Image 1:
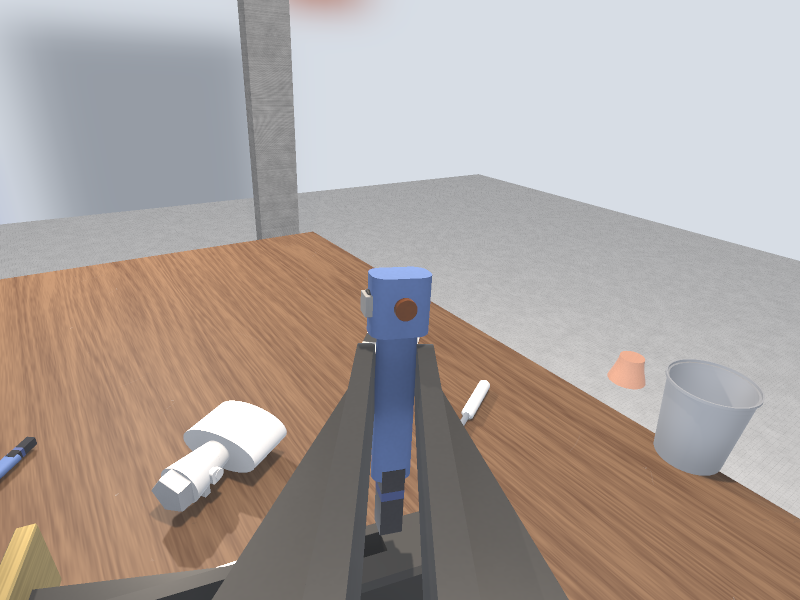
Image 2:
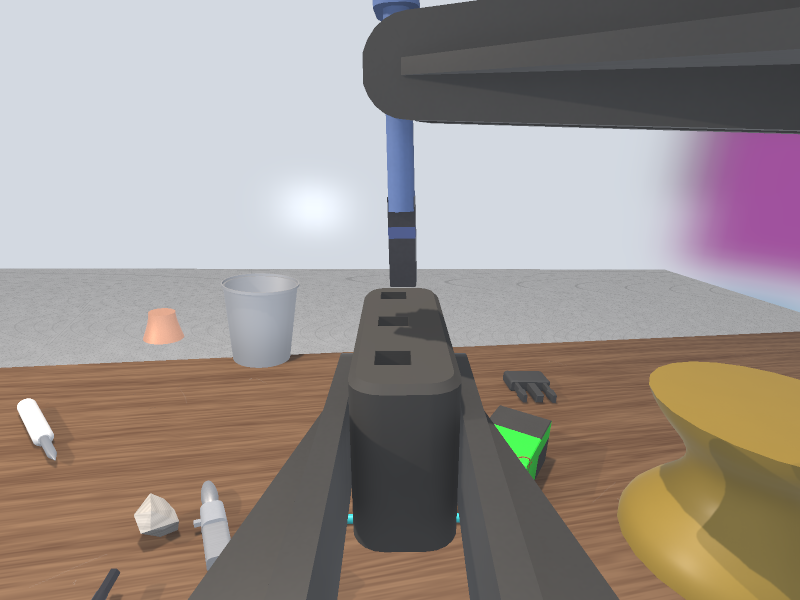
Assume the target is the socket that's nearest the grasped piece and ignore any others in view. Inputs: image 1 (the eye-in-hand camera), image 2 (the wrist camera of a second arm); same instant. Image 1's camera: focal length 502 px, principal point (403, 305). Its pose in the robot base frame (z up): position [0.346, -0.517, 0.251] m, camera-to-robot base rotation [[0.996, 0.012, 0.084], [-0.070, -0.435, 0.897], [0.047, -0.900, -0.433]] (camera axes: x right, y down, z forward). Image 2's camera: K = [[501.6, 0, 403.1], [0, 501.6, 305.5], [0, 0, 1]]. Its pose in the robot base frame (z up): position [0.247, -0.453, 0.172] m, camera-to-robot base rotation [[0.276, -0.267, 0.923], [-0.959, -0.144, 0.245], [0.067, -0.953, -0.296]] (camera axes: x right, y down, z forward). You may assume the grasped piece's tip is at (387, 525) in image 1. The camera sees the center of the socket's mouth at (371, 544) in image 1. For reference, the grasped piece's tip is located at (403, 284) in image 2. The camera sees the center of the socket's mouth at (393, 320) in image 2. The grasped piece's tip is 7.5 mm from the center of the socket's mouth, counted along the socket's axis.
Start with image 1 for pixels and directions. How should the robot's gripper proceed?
Turn the grasped piece 4 degrees counterclockwise, as seen from its tail end. Shift the grasped piece 4.2 mm left and 1.1 mm farther from the camera. Then push it straight in.
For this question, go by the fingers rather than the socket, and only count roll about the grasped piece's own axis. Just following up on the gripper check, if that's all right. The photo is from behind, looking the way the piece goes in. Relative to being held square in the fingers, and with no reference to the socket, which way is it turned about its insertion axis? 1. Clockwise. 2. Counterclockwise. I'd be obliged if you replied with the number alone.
2
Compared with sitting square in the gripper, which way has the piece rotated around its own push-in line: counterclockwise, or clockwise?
It has rotated counterclockwise, by 16 degrees.
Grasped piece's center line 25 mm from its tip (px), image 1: (391, 444)
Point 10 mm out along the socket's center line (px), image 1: (371, 515)
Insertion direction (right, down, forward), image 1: [-0.02, 0.93, 0.37]
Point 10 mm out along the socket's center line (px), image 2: (393, 277)
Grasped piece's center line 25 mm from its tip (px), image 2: (401, 170)
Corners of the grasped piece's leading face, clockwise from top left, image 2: (392, 281), (417, 281), (416, 286), (389, 287)
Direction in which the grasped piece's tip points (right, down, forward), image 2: [0.02, 0.96, 0.26]
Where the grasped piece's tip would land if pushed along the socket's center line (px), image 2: (403, 315)
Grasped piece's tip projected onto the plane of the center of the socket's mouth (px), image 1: (387, 547)
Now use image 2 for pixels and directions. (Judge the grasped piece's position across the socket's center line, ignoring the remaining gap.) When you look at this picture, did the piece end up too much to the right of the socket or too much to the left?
right
